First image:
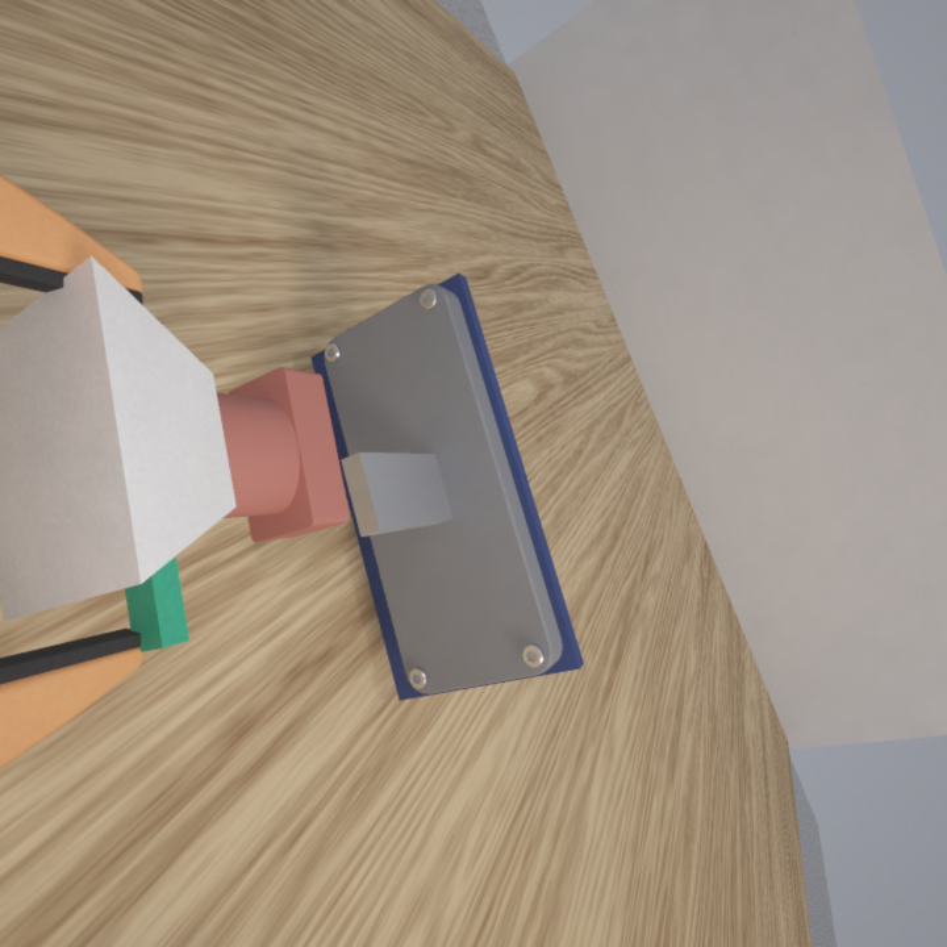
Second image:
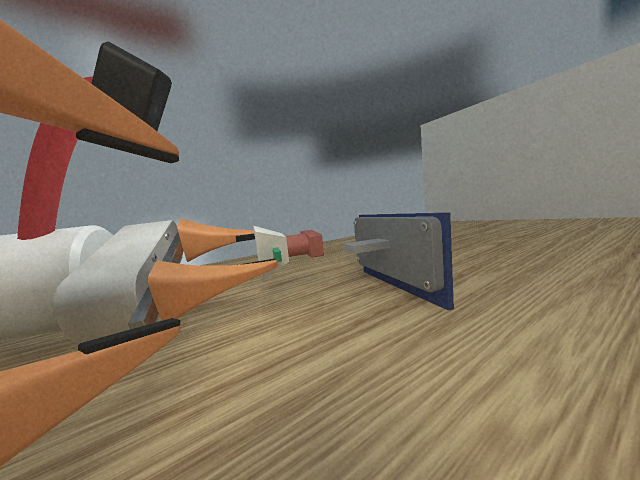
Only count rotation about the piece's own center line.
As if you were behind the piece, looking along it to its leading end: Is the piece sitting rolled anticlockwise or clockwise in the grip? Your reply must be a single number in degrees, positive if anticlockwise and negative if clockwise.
14
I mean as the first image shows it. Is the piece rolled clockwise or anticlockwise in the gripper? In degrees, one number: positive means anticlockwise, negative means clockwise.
14
